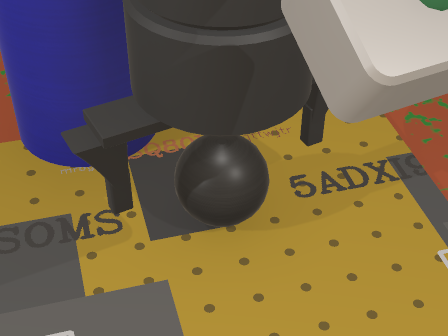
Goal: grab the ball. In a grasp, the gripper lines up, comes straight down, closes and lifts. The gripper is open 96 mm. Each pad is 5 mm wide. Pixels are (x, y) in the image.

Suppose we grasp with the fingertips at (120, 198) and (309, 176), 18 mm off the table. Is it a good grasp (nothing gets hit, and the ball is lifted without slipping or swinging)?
Yes.
